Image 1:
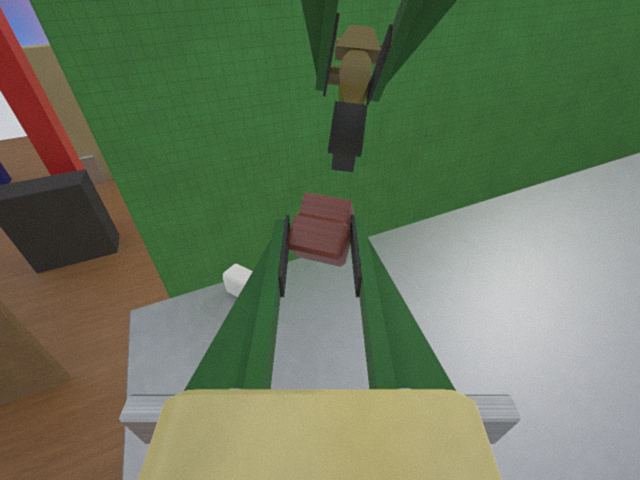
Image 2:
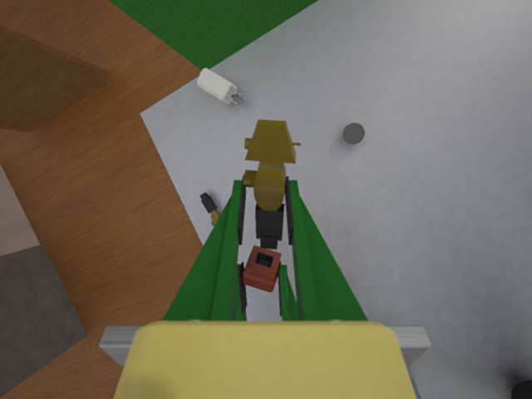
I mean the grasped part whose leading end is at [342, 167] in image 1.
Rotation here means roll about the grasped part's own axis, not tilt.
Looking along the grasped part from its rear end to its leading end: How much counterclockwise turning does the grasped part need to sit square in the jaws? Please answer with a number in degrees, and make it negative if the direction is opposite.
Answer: 6.5
